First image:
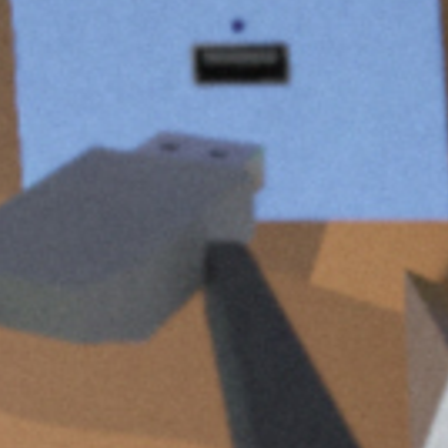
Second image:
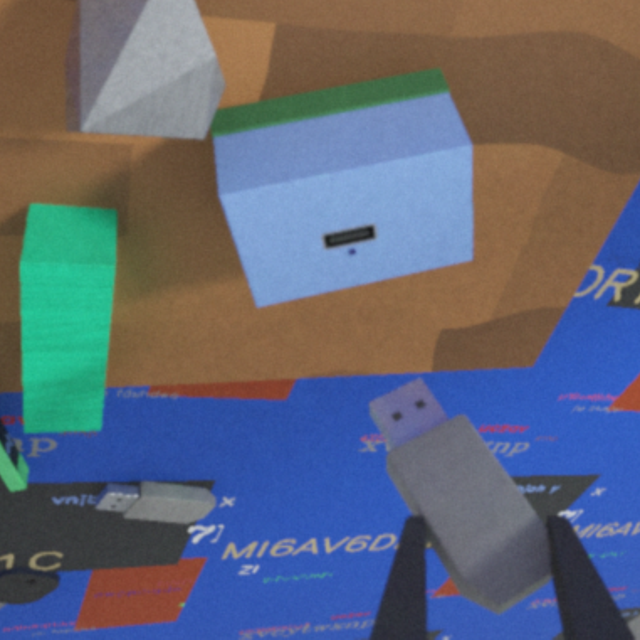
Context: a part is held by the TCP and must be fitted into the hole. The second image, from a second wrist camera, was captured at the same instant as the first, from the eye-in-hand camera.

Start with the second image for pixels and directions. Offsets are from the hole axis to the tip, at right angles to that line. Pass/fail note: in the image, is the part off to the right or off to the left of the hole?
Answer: Off to the right
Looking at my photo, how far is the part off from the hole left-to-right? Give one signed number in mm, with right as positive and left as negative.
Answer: +1.2 mm
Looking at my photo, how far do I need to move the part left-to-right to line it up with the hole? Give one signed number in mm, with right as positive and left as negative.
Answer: -1.2 mm
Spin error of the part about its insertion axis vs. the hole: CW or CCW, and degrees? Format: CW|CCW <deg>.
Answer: CW 3.8
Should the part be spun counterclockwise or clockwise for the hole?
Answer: Counterclockwise
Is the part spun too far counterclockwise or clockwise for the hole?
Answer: Clockwise
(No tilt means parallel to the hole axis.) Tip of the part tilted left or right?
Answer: Left
